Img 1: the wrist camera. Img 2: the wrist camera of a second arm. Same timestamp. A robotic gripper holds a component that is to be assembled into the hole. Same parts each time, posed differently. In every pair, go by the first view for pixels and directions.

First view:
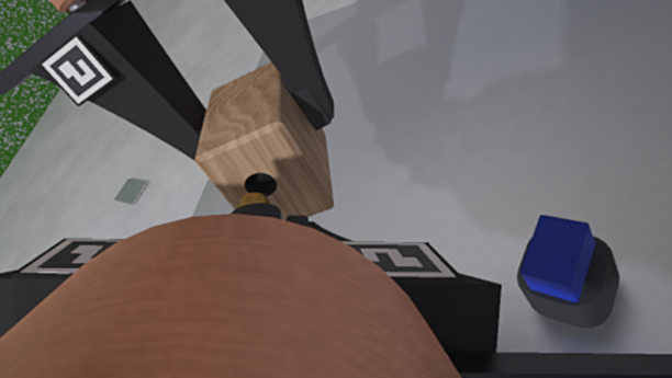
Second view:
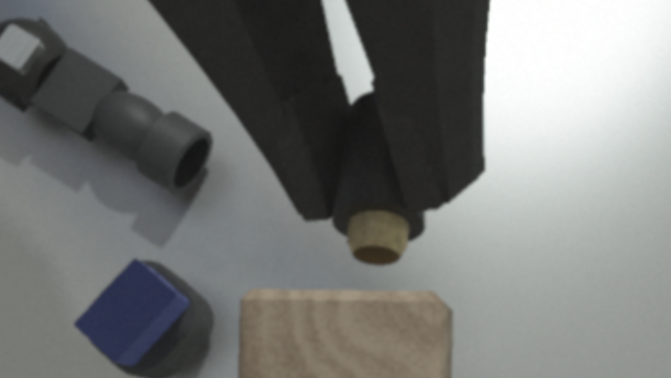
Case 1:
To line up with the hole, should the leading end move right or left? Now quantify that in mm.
right, 2.0 mm
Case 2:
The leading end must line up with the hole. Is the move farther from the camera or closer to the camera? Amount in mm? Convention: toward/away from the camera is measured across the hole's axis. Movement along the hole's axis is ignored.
farther, 0.1 mm
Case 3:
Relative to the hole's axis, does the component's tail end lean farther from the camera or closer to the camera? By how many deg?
farther, 16°
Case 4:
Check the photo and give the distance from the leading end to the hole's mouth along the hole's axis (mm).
6.5 mm

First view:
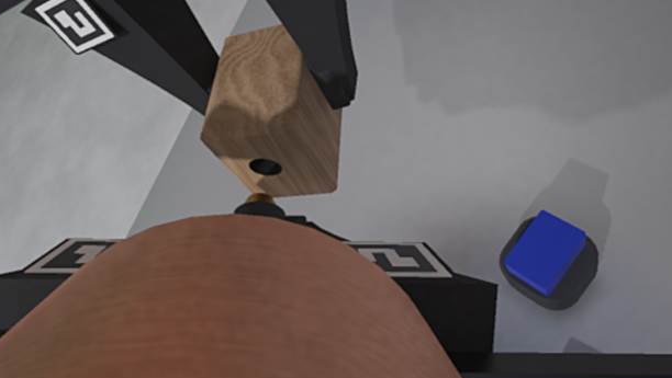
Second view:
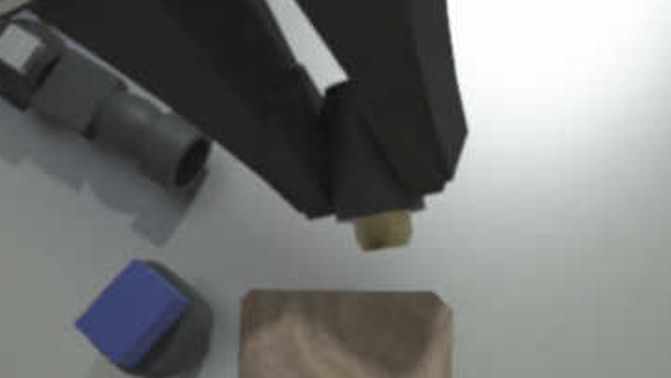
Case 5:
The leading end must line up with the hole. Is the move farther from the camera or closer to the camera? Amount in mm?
closer, 5.2 mm
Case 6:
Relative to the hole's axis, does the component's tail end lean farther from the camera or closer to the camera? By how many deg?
closer, 10°
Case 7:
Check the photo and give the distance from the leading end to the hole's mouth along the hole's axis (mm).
8.4 mm

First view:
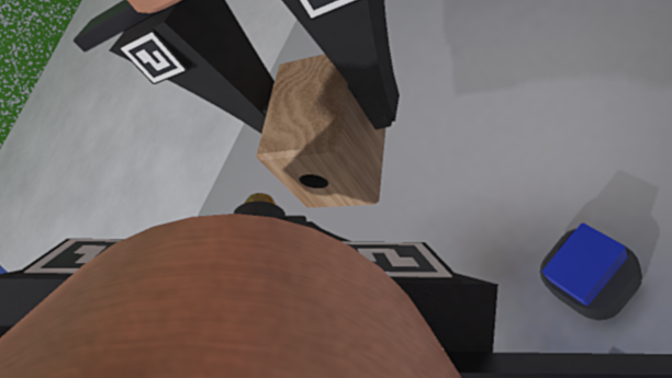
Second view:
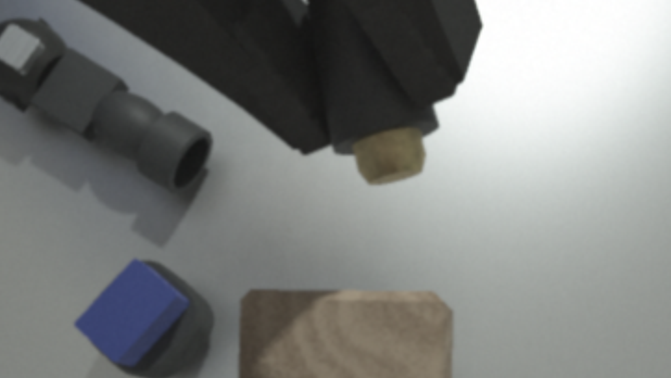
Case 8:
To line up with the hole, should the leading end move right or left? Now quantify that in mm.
right, 15.3 mm
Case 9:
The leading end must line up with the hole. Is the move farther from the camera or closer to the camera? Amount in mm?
farther, 11.8 mm
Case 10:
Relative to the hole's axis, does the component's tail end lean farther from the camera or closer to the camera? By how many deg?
closer, 11°
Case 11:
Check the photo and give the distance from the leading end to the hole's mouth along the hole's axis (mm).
15.6 mm

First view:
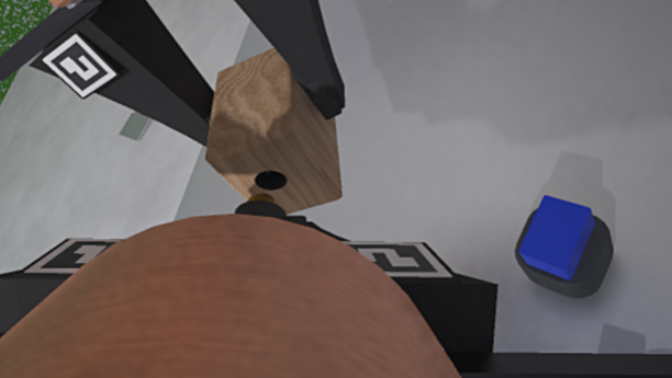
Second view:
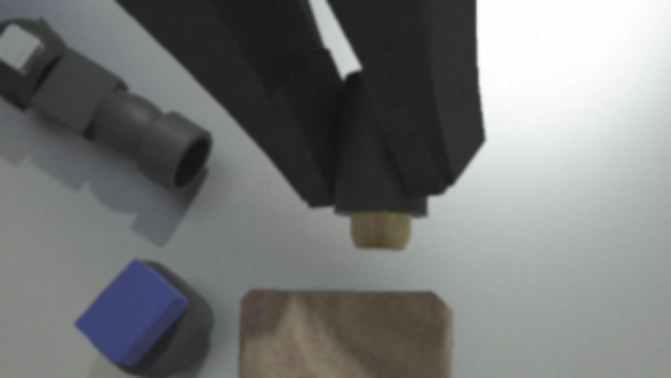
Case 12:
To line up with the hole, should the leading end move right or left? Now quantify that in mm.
right, 2.4 mm
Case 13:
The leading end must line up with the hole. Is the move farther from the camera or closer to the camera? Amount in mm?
closer, 0.2 mm
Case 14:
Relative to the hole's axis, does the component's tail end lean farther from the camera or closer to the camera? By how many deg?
closer, 3°
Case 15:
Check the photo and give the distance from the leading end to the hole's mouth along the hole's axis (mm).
7.6 mm
